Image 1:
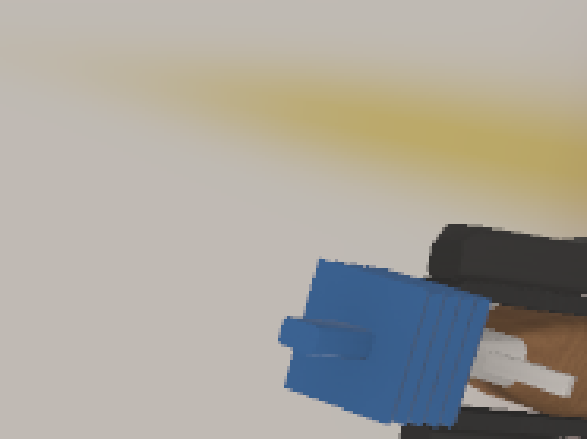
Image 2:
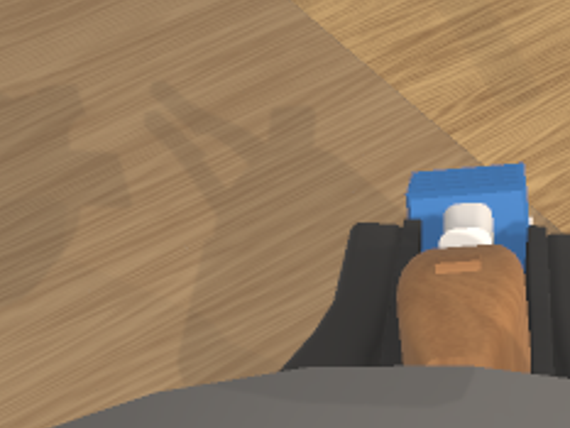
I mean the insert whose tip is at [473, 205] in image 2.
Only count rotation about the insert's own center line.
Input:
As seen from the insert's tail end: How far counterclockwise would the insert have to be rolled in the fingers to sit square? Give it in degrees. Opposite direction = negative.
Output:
-8
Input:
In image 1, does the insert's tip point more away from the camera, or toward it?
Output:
Toward
